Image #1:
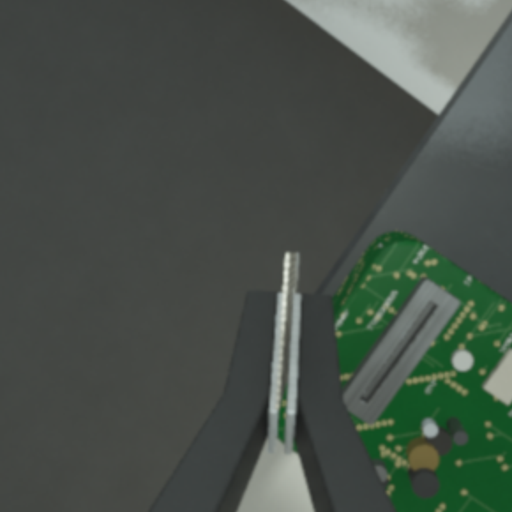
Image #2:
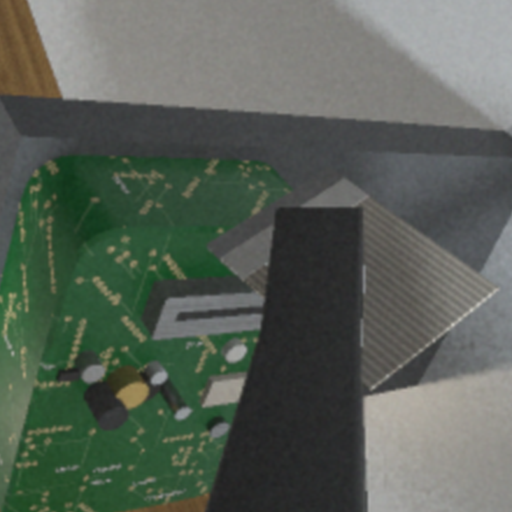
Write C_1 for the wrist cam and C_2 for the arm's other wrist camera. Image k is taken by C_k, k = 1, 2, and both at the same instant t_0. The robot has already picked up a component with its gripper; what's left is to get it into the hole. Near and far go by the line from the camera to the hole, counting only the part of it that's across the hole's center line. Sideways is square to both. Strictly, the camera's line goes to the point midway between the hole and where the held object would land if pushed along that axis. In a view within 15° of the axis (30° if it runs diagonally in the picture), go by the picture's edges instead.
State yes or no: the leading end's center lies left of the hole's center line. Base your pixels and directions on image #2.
no
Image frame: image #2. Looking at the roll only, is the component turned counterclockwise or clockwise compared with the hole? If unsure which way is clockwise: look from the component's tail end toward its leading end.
counterclockwise
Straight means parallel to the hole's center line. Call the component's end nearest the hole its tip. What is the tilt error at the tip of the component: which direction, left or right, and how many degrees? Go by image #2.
Left, 7.6°
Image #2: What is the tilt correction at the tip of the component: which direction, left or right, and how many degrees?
Right, 7.6°
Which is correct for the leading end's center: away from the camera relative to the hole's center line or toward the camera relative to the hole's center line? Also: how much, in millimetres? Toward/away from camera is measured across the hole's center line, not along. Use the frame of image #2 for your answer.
toward, 19.8 mm
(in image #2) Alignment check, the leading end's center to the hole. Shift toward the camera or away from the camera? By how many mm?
away, 19.8 mm
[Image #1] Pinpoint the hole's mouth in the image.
(398, 353)
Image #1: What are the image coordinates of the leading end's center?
(293, 311)
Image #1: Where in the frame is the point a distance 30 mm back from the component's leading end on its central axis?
(285, 325)
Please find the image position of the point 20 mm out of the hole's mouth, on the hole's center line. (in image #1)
(410, 381)
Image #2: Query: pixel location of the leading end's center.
(270, 206)
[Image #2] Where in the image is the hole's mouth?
(240, 312)
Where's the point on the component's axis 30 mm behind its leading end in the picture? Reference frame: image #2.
(395, 305)
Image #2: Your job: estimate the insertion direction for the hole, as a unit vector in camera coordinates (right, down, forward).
[-0.55, -0.52, 0.66]
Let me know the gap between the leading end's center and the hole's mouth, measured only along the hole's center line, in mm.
1.8 mm
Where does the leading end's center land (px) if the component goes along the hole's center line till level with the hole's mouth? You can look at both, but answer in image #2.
(264, 200)
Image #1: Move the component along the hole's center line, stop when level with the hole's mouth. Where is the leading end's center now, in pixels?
(293, 309)
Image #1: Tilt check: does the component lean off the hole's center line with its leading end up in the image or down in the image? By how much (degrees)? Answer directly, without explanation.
down, 7.5°
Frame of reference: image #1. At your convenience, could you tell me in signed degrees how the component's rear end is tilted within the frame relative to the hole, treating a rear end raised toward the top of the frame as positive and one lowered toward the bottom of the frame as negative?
+7.5°
